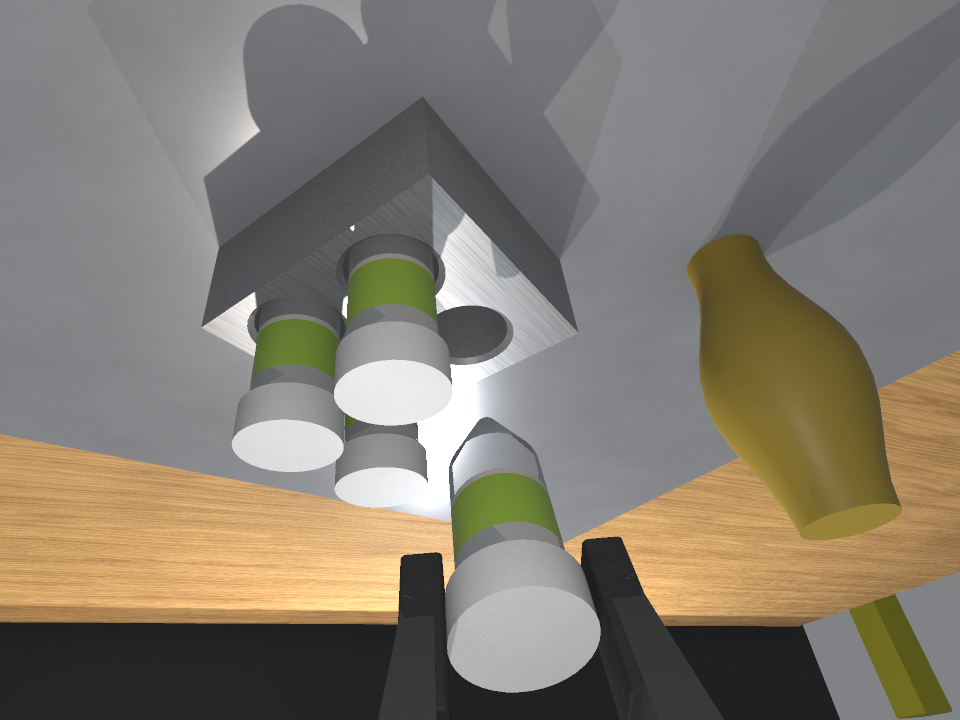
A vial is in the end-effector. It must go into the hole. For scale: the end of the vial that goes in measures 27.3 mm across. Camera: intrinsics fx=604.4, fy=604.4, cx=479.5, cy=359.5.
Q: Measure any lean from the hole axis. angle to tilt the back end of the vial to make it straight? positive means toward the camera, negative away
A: -26°

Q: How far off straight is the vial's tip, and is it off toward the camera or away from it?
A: 26°, away from the camera

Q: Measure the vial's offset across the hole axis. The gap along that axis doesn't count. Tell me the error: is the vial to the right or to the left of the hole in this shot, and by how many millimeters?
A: To the right, 3 millimeters

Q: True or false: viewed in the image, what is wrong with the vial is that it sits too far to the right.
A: True

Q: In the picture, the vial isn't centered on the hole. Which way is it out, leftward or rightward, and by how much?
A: Rightward, 3 mm
